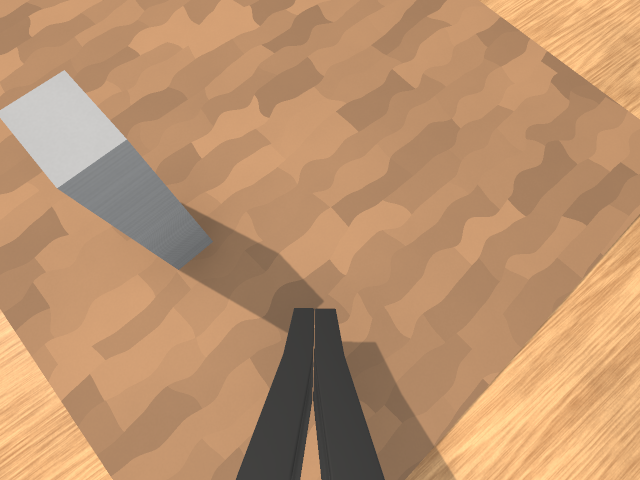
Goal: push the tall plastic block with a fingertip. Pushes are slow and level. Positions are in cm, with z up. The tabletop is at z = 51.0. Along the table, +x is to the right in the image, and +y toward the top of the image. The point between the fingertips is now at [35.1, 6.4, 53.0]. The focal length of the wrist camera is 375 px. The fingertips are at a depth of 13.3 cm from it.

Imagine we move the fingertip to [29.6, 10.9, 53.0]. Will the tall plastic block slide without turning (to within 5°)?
No.
